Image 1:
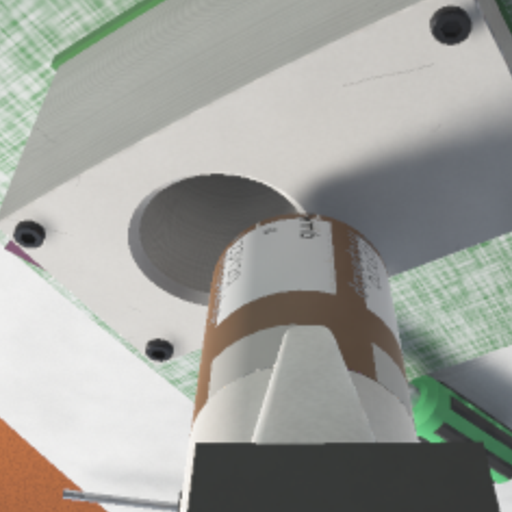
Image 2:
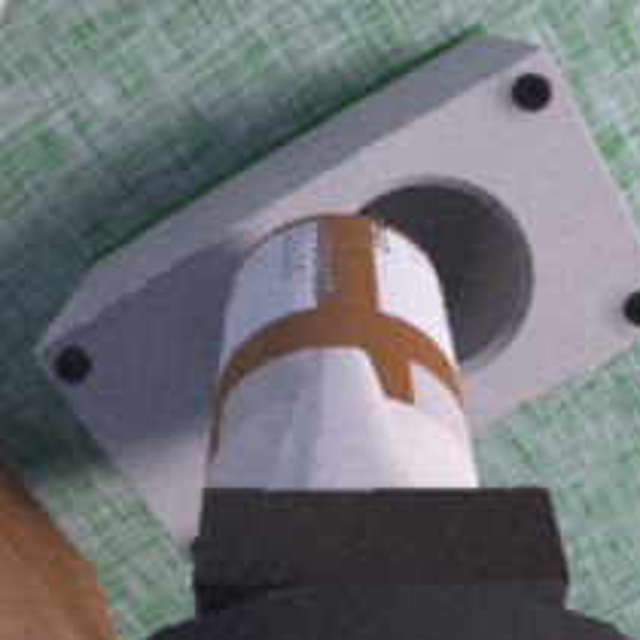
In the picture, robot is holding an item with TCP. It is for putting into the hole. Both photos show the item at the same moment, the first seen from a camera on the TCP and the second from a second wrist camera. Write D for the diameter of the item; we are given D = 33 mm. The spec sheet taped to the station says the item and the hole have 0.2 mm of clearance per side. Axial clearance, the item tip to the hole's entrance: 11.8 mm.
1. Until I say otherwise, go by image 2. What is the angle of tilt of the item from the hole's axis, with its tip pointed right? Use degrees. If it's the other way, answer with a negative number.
+5
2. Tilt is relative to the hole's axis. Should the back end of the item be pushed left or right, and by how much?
Right, 5°
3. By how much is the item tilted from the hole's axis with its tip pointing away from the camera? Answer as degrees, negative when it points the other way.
-14
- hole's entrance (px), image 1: (221, 245)
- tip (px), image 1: (300, 291)
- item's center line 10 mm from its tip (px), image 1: (301, 321)
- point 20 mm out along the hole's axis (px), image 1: (213, 323)
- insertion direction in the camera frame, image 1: [0.02, -0.78, 0.63]
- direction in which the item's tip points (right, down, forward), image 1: [0.00, -0.59, 0.81]
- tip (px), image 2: (335, 306)
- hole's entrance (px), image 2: (425, 284)
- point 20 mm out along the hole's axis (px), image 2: (442, 322)
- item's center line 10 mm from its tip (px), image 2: (336, 343)
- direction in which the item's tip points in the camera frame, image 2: [0.00, -0.59, 0.81]
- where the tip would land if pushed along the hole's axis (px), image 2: (332, 284)
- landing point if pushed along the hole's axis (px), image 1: (301, 246)
